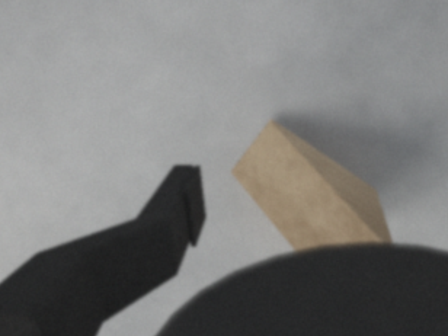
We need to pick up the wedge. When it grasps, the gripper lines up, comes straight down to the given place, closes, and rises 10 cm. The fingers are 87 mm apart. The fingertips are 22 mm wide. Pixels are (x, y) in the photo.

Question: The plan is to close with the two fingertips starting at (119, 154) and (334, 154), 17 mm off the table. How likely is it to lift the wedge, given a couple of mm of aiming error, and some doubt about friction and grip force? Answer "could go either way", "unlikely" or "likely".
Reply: unlikely
